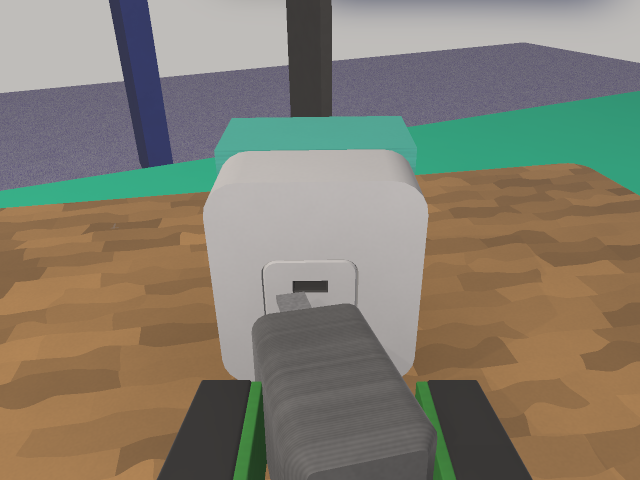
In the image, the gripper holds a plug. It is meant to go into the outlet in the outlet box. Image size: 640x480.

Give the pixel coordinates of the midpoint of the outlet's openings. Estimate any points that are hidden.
(310, 309)
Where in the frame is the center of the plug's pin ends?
(291, 320)
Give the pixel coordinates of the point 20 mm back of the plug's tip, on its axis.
(311, 373)
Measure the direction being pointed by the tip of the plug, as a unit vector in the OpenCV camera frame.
[-0.24, -0.37, 0.90]
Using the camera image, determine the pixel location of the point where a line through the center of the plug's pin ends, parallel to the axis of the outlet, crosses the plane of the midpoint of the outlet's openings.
(291, 311)
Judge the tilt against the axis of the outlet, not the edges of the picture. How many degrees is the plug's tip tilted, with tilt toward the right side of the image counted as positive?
-14°
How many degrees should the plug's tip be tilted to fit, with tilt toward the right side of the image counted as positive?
14°
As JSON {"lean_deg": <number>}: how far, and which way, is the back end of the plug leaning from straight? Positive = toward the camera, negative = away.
{"lean_deg": 8}
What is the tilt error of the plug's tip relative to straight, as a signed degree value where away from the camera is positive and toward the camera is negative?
+8°
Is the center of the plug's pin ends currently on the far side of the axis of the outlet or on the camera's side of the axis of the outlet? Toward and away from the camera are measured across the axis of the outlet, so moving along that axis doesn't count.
Far side
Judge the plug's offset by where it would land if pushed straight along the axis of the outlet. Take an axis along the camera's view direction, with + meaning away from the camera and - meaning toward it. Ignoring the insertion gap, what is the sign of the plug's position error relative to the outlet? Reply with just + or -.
+
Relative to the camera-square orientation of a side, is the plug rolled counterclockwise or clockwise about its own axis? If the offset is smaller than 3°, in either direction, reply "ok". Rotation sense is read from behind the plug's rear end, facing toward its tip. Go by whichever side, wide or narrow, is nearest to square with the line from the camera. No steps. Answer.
Clockwise
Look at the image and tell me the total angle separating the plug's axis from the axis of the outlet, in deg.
15
